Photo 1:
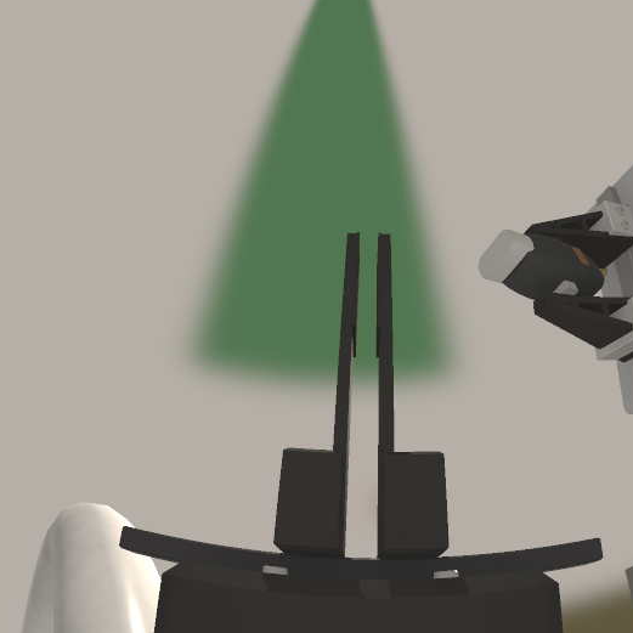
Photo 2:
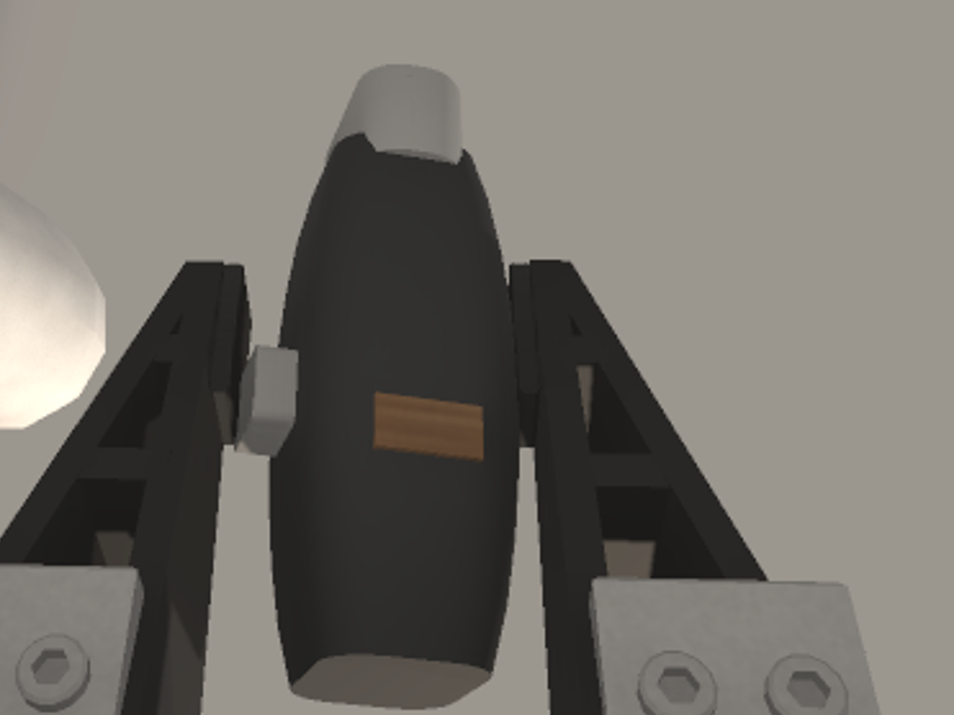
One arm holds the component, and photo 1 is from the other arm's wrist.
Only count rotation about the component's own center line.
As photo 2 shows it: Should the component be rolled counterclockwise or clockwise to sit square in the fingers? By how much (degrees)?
counterclockwise, 17 degrees
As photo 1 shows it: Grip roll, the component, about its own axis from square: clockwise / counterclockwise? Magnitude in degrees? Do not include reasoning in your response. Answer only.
counterclockwise, 17 degrees
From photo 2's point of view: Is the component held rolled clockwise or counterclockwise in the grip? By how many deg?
clockwise, 17 degrees
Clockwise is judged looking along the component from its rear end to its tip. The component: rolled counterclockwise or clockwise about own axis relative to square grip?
clockwise
